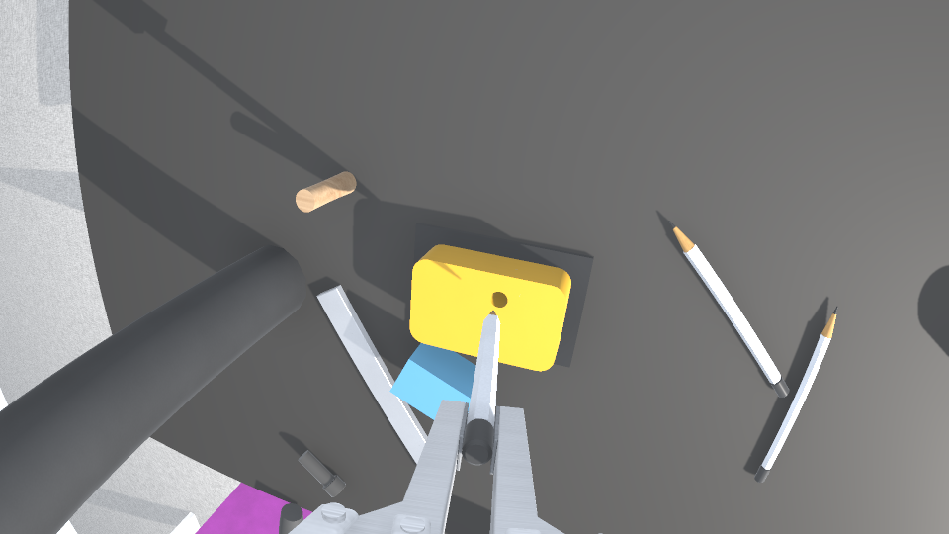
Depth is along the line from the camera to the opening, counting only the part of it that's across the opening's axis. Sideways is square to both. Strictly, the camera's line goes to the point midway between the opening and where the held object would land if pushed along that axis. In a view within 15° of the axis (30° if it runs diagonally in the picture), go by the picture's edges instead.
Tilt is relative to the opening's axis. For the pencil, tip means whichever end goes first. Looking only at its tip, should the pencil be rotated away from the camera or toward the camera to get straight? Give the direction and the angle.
Toward the camera, 15°
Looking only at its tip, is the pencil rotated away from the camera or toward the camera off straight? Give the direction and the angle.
Away from the camera, 15°
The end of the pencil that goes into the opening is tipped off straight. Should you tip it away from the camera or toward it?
toward
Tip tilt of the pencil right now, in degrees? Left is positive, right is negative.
+6°
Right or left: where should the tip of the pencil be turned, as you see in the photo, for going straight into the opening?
right
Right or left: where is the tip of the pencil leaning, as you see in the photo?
left
